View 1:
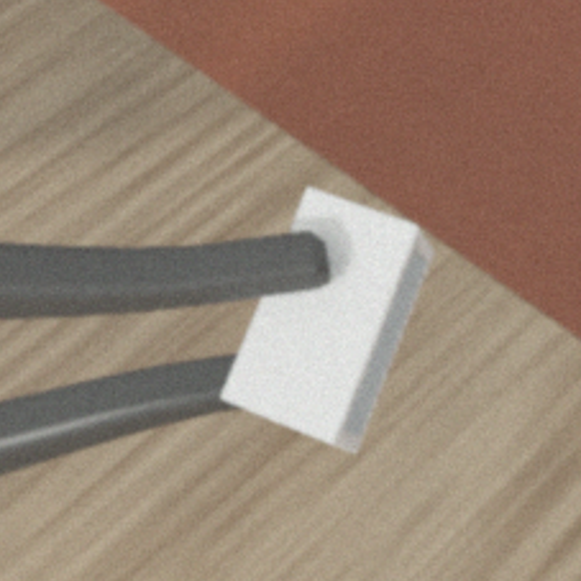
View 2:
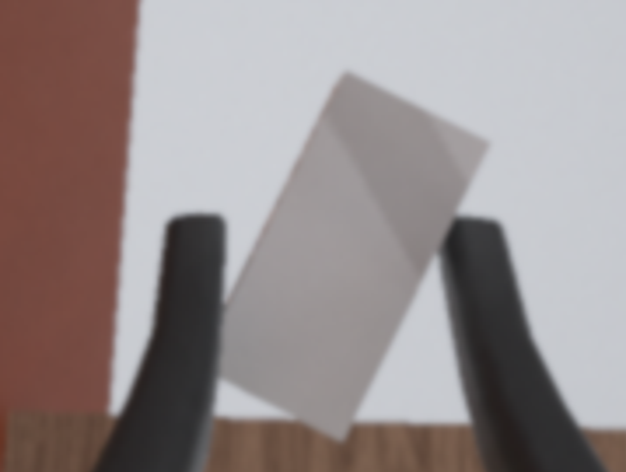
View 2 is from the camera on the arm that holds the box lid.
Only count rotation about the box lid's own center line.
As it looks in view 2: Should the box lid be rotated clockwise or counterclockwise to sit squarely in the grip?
counterclockwise

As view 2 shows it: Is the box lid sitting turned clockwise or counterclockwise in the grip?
clockwise

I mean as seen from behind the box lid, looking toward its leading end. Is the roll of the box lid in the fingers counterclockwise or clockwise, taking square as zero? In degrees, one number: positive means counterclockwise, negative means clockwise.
-26

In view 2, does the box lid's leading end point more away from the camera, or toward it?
away

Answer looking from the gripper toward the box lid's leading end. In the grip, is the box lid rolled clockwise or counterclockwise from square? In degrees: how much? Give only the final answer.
26 degrees clockwise
